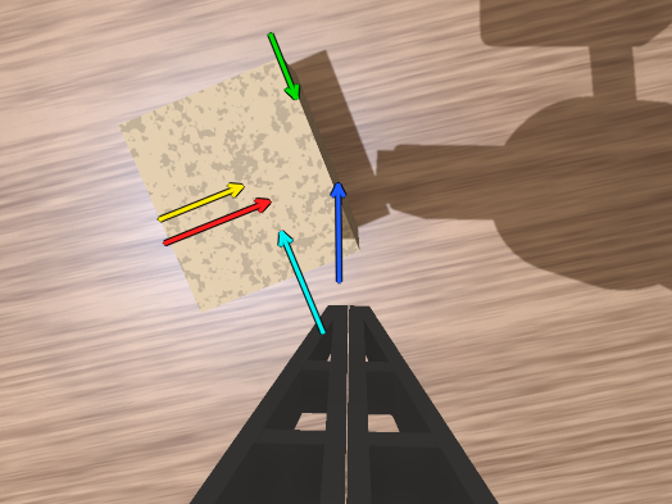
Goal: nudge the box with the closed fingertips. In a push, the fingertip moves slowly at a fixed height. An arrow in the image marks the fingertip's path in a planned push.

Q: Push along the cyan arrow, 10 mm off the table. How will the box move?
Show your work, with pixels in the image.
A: The push goes from (322, 332) to (281, 233).
In the image, it goes mostly up.
The center of mass is at (252, 182). Projected to the push's height, it's at (260, 179).
The push's line passes through the center of mass.
Pushing up, through the center of mass, slides it with almost no turn.
Answer: It slides along with almost no turn.
